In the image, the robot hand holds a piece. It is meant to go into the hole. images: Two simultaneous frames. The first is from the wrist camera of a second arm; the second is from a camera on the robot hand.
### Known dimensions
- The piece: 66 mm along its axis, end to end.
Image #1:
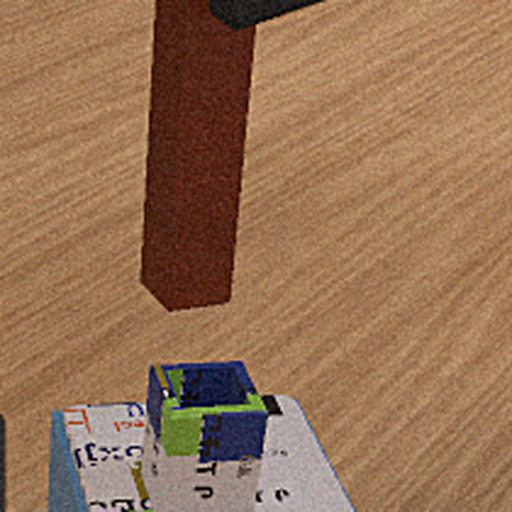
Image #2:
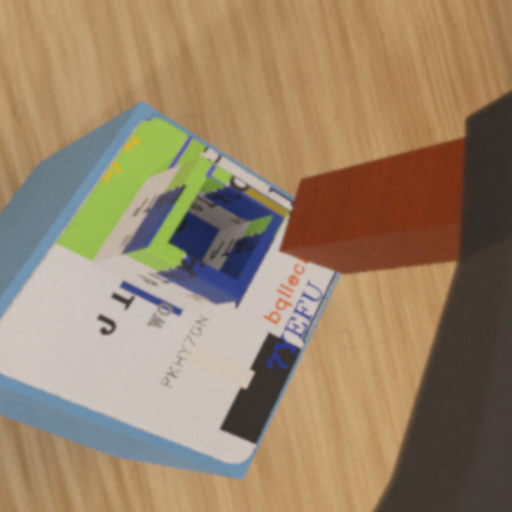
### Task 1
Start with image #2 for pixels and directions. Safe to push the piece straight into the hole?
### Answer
Not yet. Tilt the piece's back end 3 degrees toward the viewer, pivoting on its tip. Twist it 11 degrees clockwise, as seen from its back end. Move the piece 3.4 mm toward the top of the picture and 7.8 mm toward the viewer. Then slide it straight in.
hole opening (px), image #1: (208, 387)
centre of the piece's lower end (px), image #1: (184, 294)
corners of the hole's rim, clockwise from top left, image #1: (166, 370), (233, 367), (251, 404), (181, 408)
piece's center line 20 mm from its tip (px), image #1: (193, 170)
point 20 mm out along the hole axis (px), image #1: (221, 271)
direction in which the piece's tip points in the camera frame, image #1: [-0.05, 0.83, 0.56]
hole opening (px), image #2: (223, 228)
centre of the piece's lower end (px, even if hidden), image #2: (320, 227)
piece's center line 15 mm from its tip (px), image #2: (385, 215)
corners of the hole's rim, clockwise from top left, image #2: (208, 175), (273, 214), (237, 280), (167, 242)
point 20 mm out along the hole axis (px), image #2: (292, 208)
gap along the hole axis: 12.0 mm
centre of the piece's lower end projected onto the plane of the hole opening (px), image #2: (279, 237)
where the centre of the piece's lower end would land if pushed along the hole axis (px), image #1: (178, 361)
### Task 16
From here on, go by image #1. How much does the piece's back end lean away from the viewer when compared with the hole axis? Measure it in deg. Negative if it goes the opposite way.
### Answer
+3
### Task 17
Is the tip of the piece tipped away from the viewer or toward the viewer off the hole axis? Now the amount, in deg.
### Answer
3 degrees toward
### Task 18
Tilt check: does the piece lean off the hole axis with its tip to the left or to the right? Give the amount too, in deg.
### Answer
1 degree right
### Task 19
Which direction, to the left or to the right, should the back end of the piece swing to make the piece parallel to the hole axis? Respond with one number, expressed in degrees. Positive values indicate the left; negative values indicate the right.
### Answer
-1
